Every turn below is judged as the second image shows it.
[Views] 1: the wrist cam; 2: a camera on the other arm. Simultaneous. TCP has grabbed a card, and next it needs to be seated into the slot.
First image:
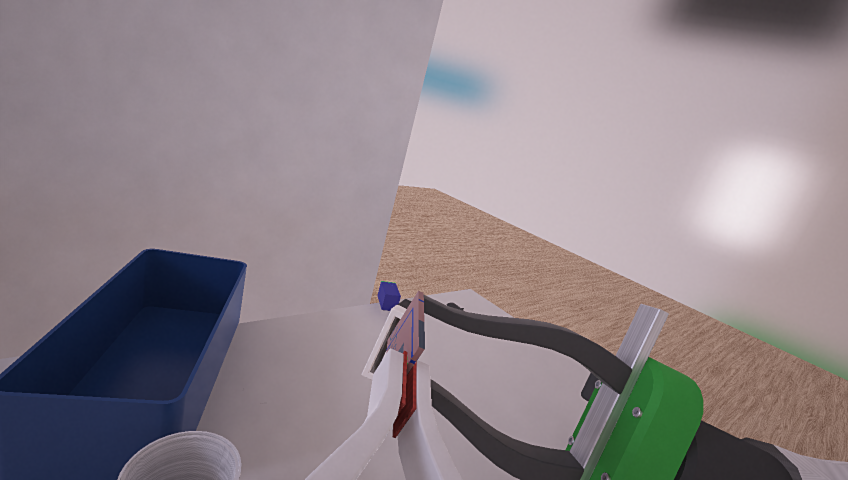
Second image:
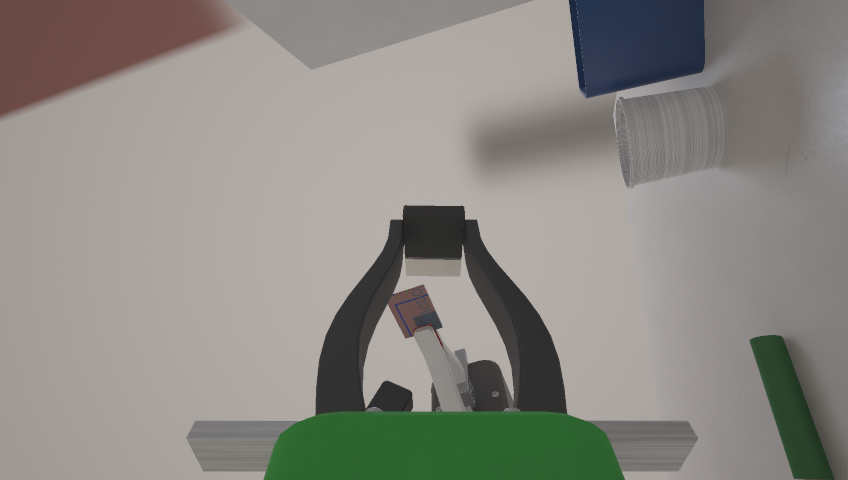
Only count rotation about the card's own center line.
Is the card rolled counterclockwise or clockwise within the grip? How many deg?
0 deg
